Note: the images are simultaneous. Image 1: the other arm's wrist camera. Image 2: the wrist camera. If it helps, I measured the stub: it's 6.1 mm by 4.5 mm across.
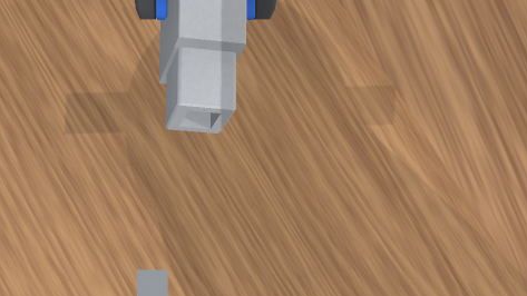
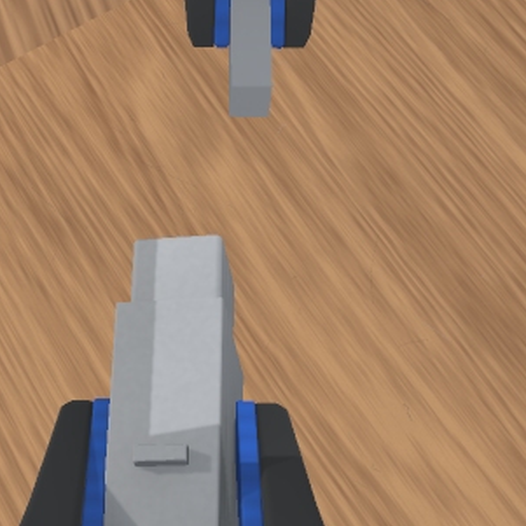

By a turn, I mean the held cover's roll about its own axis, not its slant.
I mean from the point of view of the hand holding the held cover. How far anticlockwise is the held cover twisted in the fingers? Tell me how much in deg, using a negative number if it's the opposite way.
10
